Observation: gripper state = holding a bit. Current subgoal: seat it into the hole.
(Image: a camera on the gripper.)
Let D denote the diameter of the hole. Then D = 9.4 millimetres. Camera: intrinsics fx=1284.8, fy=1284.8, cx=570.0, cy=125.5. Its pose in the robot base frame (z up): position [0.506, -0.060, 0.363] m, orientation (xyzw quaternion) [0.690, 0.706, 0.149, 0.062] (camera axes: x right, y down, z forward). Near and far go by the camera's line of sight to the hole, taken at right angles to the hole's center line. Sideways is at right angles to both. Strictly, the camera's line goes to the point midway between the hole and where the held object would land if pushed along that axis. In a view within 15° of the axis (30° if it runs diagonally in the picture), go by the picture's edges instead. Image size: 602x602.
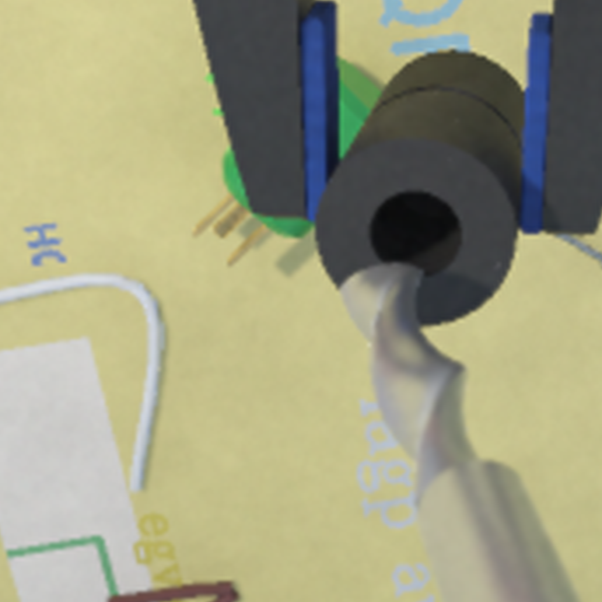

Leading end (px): (380, 282)
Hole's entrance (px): (415, 234)
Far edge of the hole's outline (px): (400, 274)
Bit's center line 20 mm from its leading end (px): (420, 379)
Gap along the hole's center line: 4.5 mm
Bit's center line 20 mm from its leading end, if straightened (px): (343, 377)
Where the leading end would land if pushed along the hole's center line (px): (387, 264)
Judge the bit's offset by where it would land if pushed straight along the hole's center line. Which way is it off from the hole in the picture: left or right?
Left
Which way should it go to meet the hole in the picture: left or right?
Right
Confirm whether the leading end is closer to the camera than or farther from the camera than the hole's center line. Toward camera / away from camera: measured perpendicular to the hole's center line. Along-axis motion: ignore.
Farther
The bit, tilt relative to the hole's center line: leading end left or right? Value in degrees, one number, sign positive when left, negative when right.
17.8
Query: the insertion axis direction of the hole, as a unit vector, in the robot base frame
[0.01, 0.13, -0.99]
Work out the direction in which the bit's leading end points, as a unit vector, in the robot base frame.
[-0.01, -0.19, -0.98]
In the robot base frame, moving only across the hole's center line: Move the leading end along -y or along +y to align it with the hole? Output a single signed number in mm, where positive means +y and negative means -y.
2.8
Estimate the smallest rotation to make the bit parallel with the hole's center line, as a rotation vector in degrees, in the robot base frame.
[18, -1, 0]
